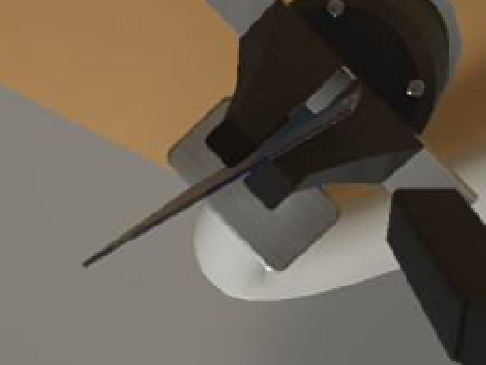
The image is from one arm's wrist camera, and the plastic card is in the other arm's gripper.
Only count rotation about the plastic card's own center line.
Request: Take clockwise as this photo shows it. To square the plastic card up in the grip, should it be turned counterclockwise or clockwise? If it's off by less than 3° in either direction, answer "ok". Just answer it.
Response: Counterclockwise

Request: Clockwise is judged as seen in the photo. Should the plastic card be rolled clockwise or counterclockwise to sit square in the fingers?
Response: Counterclockwise

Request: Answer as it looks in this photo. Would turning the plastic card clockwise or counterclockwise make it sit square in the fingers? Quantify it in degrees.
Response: 13.1° counterclockwise
